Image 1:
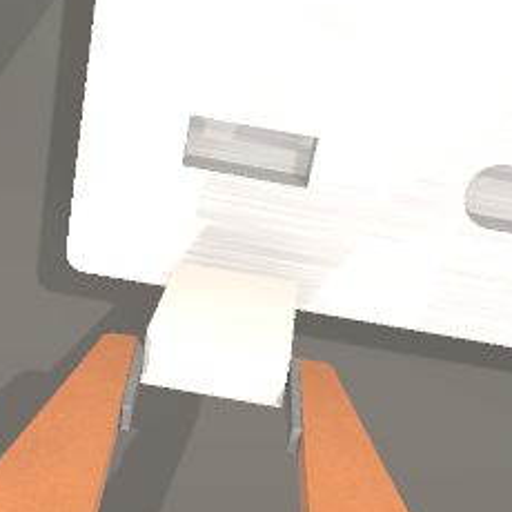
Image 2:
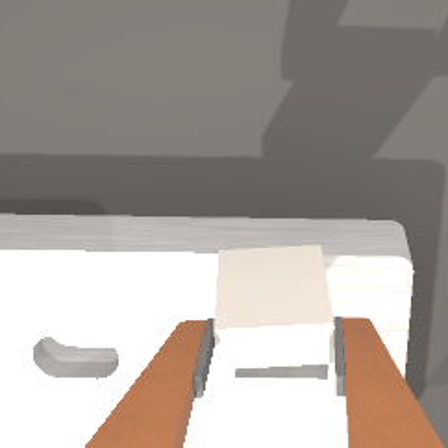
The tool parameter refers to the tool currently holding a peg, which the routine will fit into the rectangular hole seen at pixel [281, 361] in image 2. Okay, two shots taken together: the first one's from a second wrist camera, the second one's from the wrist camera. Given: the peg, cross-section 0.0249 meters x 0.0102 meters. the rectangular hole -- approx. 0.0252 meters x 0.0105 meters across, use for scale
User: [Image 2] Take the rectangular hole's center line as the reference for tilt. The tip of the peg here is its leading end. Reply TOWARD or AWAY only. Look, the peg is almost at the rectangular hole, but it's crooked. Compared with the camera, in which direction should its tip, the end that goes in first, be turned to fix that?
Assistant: AWAY

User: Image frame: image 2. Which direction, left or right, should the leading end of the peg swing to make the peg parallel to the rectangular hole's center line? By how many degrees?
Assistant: 5° right

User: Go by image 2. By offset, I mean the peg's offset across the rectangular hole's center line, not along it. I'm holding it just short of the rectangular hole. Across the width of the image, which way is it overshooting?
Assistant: To the left.

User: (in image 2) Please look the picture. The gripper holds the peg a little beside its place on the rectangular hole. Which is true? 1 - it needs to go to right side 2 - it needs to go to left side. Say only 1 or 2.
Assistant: 1

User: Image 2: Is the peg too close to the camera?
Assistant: Yes.

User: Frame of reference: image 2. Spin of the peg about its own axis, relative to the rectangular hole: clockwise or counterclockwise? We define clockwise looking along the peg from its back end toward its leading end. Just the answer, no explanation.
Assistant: counterclockwise

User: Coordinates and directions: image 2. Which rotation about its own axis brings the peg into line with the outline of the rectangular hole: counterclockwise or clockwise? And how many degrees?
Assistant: 2° clockwise

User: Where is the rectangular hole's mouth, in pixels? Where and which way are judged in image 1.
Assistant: (249, 151)

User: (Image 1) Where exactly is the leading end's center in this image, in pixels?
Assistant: (234, 292)

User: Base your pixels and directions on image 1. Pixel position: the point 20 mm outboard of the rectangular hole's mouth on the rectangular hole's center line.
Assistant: (248, 184)

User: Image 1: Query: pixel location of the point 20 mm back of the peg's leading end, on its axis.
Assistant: (224, 331)

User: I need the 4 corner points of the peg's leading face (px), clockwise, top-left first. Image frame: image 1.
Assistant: (183, 266), (291, 284), (285, 318), (179, 300)

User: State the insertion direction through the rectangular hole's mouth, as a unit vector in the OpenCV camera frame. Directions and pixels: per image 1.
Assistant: [0.03, -0.42, 0.91]

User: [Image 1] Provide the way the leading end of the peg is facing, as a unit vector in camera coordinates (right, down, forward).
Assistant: [0.10, -0.36, 0.93]

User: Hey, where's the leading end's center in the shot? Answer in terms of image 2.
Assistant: (270, 263)

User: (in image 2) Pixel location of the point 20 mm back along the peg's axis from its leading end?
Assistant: (273, 306)

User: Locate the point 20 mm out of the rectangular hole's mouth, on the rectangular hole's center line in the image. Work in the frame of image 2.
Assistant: (277, 407)

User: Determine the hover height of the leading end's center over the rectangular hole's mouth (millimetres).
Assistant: 1

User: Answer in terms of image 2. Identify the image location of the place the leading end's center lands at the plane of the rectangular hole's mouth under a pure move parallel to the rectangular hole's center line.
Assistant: (270, 261)

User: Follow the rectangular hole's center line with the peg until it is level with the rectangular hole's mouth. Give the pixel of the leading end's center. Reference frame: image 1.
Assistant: (234, 290)

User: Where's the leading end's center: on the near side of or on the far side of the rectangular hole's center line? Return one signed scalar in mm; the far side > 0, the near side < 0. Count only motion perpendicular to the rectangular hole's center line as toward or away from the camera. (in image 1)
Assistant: 30

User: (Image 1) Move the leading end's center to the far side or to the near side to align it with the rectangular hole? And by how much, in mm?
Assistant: 30 mm to the near side

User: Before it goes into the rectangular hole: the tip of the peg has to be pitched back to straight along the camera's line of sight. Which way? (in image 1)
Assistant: Toward the lens

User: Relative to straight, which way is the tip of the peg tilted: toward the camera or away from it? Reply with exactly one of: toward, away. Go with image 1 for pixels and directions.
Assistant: away
